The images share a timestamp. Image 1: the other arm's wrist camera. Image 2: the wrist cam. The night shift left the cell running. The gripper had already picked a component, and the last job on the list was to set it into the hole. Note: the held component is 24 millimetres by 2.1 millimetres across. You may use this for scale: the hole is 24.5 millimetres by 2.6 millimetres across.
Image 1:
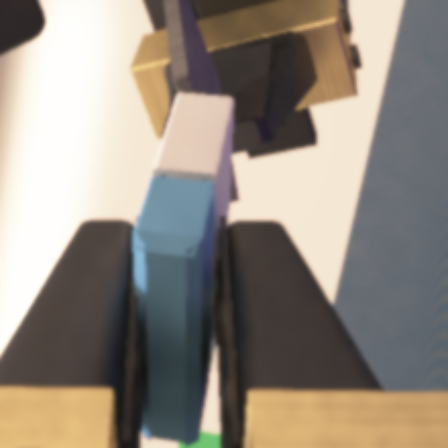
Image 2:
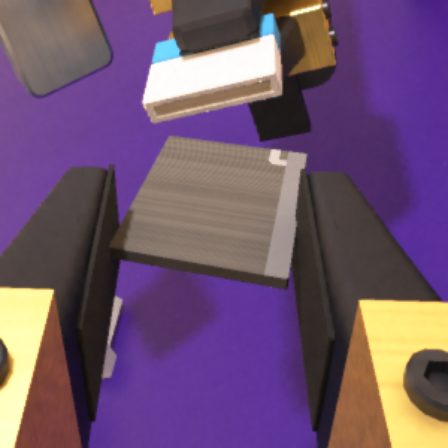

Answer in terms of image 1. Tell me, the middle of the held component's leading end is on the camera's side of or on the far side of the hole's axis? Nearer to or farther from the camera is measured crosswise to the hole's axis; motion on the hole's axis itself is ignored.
Far side
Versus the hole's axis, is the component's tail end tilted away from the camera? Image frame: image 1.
No
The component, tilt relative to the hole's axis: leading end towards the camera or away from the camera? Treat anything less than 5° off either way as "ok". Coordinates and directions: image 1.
ok
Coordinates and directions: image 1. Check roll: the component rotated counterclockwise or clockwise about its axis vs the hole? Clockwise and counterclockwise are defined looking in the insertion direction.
Clockwise
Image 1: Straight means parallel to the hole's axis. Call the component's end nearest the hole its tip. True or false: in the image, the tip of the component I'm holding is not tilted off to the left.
True
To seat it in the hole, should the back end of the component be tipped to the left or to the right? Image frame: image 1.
right
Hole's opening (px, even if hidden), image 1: (203, 195)
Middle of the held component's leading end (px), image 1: (208, 144)
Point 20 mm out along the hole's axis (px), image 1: (225, 102)
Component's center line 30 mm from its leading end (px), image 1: (190, 27)
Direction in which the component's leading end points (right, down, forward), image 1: [0.05, 0.62, -0.78]
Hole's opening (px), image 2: (211, 99)
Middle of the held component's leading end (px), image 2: (236, 149)
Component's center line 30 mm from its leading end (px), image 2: (198, 258)
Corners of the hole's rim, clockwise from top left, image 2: (152, 107), (268, 81), (272, 91), (157, 117)
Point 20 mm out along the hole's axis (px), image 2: (204, 167)
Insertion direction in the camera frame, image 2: [0.11, -0.59, 0.80]
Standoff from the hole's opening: 19.2 mm
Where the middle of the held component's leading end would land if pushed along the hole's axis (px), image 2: (239, 84)
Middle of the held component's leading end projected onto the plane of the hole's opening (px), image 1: (185, 236)
